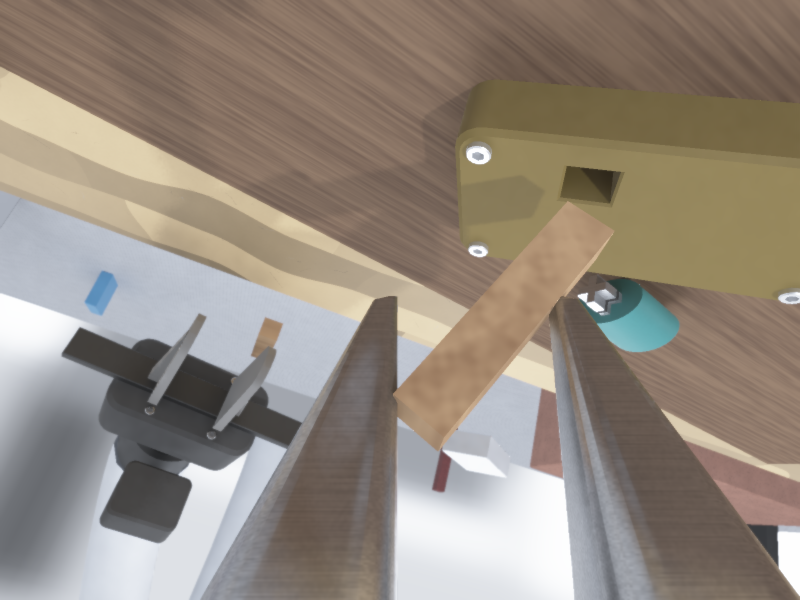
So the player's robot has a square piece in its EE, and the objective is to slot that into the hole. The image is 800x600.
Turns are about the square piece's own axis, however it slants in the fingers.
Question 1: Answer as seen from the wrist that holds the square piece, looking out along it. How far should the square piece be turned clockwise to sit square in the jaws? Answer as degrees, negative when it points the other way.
-2

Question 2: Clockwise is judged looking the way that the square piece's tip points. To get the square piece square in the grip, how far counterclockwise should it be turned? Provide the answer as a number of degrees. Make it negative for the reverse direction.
2
